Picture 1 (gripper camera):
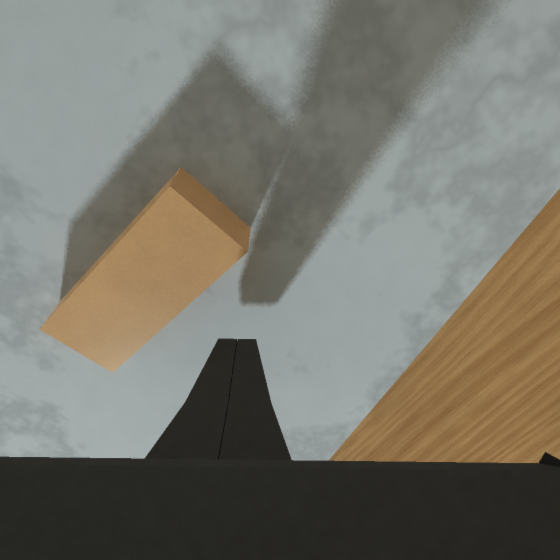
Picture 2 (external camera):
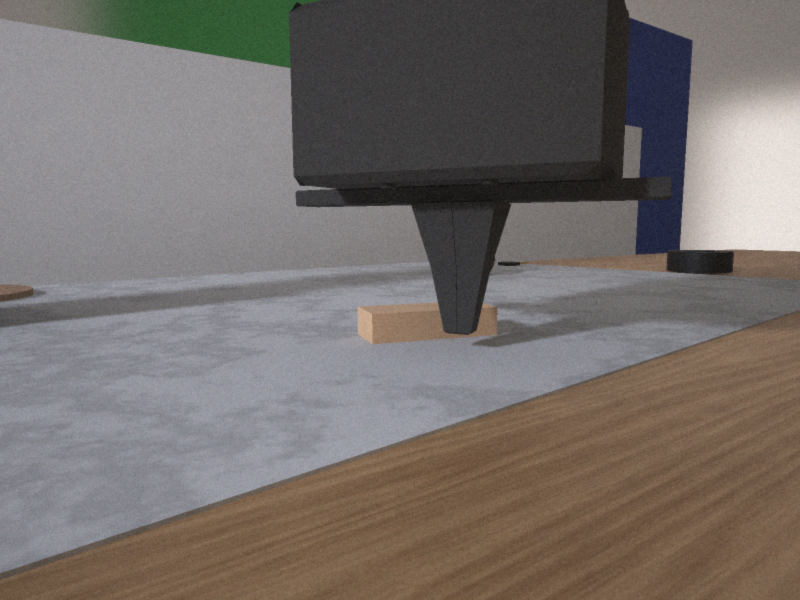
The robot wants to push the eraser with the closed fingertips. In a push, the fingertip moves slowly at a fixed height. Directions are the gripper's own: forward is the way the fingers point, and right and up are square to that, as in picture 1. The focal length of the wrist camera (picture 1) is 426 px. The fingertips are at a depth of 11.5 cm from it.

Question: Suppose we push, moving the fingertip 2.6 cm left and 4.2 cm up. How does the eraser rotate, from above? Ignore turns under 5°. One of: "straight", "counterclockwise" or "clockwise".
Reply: counterclockwise

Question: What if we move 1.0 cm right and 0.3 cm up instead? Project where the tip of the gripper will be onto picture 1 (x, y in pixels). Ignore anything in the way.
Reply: (273, 339)

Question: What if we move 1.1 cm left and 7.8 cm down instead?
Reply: (216, 502)

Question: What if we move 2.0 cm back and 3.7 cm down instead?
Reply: (236, 494)
